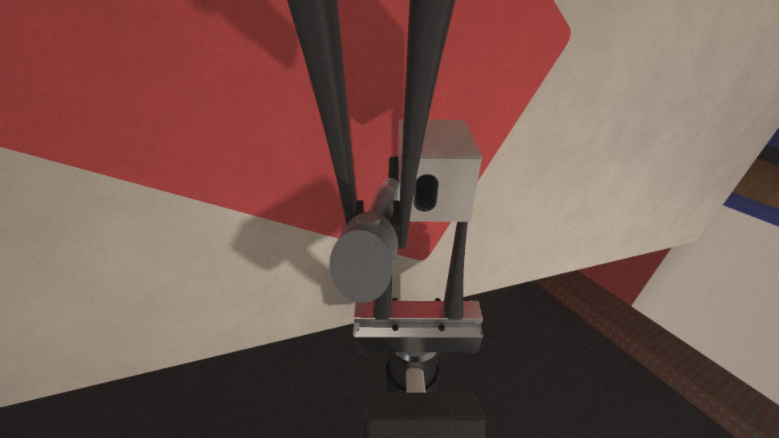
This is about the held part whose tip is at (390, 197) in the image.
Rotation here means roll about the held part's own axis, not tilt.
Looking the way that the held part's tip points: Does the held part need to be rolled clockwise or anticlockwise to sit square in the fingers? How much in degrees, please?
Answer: Anticlockwise, 4 degrees
